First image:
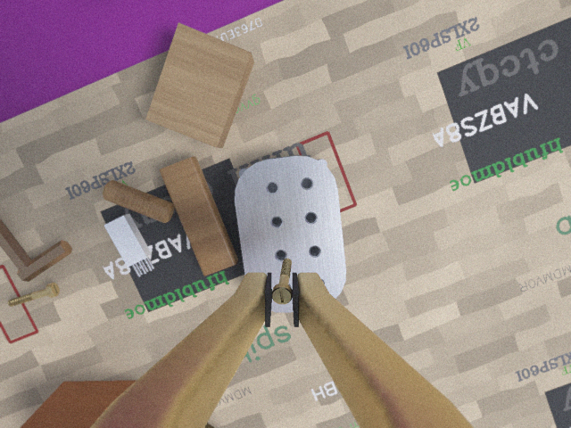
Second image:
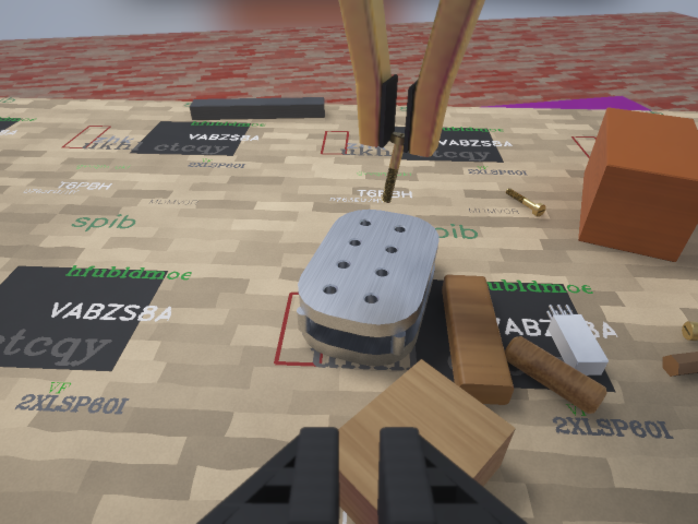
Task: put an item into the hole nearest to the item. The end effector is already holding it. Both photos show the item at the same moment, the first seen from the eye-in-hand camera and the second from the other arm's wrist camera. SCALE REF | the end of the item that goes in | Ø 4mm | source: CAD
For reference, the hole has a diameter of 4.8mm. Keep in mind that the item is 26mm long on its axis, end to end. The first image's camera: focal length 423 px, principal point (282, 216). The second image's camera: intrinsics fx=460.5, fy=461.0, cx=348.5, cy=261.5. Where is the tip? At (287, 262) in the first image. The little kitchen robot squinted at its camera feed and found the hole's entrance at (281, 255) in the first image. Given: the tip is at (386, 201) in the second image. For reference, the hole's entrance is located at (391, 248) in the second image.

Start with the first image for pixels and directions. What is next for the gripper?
Swing the item's back end 5.1 degrees right and 13.6 degrees up in the image, pivoting on its tip. Move the item 2.7 mm left and 3.4 mm down in the image. Then slide it straight in.
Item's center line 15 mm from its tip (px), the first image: (284, 280)
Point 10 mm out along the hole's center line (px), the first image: (280, 261)
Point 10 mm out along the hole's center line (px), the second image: (393, 229)
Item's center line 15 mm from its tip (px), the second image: (394, 164)
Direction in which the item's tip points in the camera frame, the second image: [-0.18, 0.87, 0.46]
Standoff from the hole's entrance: 24.7 mm
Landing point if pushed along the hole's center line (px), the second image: (382, 251)
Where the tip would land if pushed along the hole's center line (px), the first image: (286, 248)

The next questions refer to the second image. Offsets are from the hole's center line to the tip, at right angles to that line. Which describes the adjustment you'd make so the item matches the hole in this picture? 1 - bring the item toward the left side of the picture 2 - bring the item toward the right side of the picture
2

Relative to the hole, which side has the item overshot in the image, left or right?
Left
